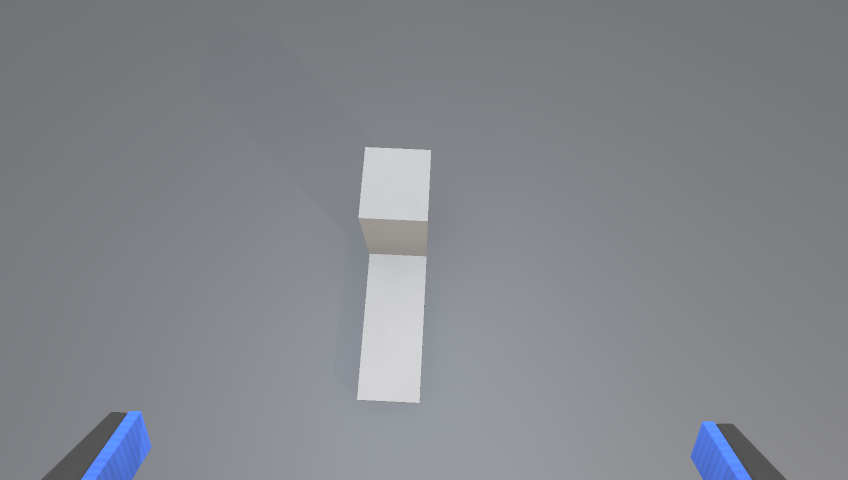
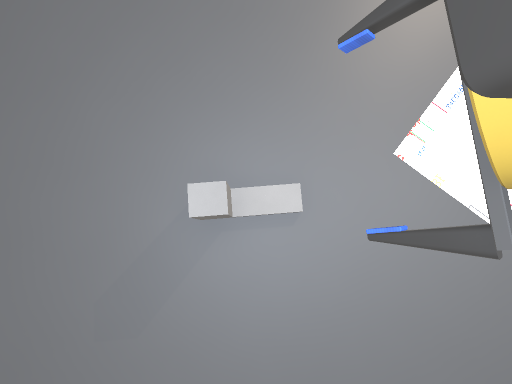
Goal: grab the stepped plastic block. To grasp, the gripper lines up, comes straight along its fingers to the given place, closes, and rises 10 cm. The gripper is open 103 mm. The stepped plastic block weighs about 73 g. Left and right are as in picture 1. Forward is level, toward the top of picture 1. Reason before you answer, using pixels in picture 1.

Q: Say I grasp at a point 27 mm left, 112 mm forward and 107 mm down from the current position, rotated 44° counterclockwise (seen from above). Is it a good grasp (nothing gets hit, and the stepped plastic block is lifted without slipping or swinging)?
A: Open fingertips: [272, 236] and [445, 96]
Their height above the table: 57 mm
Way in: clear.
The fingers overlap it by 9 mm from their tips.
They meet a corner or a slope.
That's too steep for friction to hold.
Answer: No.
